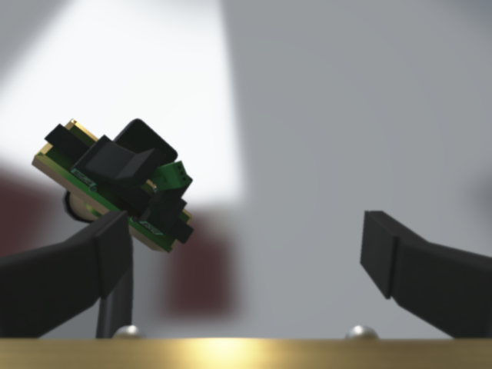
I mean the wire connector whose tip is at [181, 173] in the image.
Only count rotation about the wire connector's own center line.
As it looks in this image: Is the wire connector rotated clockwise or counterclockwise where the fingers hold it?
clockwise
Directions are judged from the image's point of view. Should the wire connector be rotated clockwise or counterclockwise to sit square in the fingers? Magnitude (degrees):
counterclockwise, 28°
